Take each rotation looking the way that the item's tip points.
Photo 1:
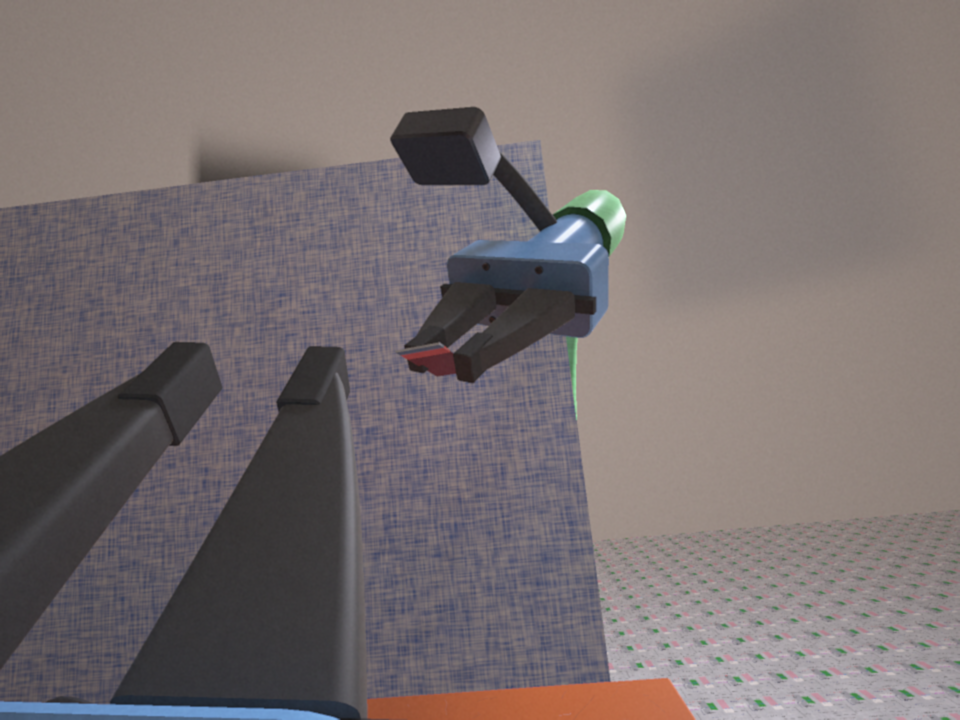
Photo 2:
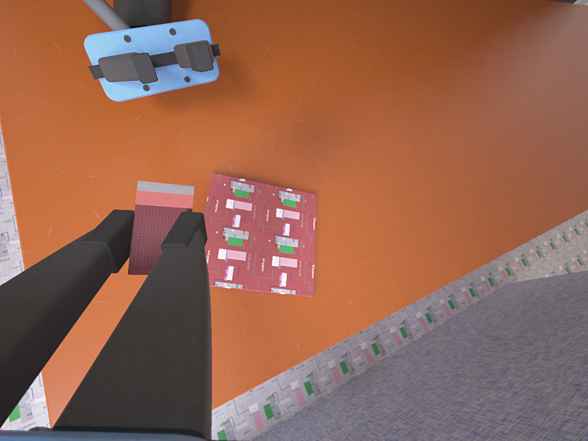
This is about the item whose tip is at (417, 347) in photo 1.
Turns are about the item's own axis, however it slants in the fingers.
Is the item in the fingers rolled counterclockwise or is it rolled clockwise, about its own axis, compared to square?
Clockwise

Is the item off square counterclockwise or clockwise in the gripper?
Clockwise
